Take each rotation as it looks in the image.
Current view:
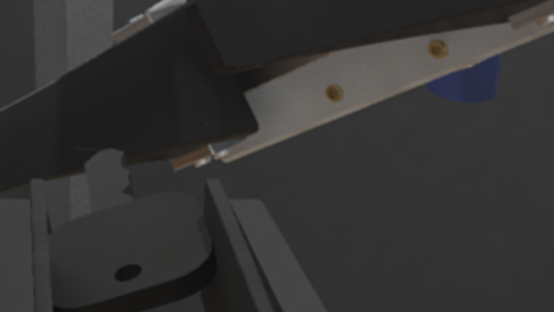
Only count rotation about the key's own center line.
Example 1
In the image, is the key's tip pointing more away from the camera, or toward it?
Away

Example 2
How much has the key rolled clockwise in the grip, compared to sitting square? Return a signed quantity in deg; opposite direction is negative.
-18.8

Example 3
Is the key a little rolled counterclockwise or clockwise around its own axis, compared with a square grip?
Counterclockwise
